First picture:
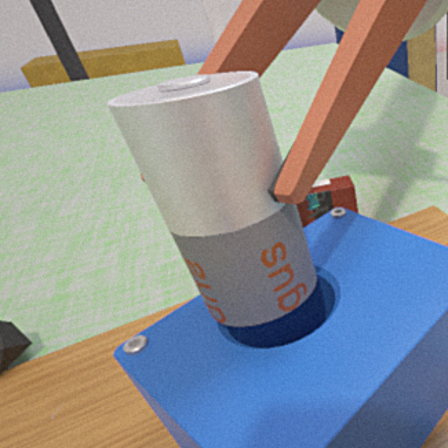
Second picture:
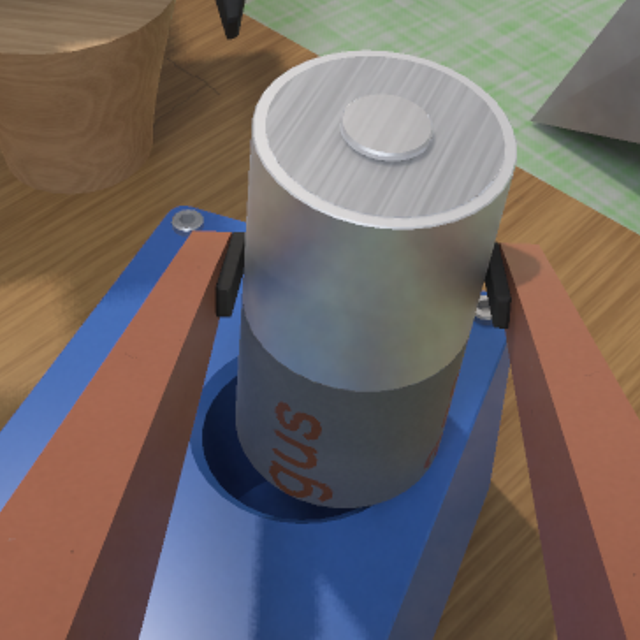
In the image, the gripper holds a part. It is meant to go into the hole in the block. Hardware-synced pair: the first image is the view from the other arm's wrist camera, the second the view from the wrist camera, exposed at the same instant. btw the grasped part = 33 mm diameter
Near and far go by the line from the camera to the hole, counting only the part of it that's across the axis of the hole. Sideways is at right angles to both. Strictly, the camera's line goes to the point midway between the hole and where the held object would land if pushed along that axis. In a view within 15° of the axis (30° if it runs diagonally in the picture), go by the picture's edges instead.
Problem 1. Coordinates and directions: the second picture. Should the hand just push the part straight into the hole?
No. Swing the part's upper end 5° left and 3° farther from the camera, pivoting on its bottom. Shift the part 5.3 mm left and 1.0 mm farther from the camera. Then slide it straight in.

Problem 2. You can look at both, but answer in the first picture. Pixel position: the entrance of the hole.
(280, 300)

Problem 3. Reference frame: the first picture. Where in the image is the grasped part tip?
(264, 289)

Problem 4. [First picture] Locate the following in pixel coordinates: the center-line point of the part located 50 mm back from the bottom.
(203, 131)

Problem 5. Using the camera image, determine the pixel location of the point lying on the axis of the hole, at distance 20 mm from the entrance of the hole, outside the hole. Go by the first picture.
(263, 249)

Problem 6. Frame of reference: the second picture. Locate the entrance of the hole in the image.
(305, 424)

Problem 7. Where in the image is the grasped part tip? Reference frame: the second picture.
(339, 418)

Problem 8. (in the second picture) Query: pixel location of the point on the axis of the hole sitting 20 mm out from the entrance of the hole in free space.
(305, 341)

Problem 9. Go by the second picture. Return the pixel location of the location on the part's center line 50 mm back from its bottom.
(375, 194)

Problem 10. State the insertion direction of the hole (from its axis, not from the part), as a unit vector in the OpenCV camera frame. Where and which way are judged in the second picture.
[-0.02, 0.73, 0.68]

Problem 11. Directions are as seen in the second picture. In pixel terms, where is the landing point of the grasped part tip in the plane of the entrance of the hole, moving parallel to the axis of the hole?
(338, 429)

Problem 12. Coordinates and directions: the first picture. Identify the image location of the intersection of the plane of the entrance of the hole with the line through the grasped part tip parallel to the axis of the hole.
(266, 296)

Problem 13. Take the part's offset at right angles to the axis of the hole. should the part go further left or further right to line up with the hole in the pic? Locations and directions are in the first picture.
further right
